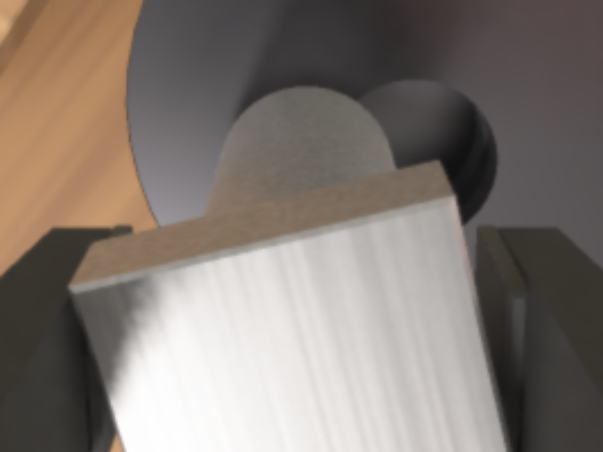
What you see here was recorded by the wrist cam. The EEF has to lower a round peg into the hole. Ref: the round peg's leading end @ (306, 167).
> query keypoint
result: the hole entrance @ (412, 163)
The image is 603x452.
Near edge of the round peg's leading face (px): (293, 98)
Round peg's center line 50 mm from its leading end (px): (306, 298)
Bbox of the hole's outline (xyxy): [327, 80, 497, 243]
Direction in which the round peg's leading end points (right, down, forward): [0.00, -0.26, 0.97]
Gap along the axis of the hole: 3.4 mm
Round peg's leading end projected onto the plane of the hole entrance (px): (306, 161)

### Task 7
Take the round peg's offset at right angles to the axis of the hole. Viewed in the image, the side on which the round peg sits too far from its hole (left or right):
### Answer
Left

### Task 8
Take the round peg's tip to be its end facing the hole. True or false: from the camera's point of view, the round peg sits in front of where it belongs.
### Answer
True

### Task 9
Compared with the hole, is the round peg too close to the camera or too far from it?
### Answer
Too close
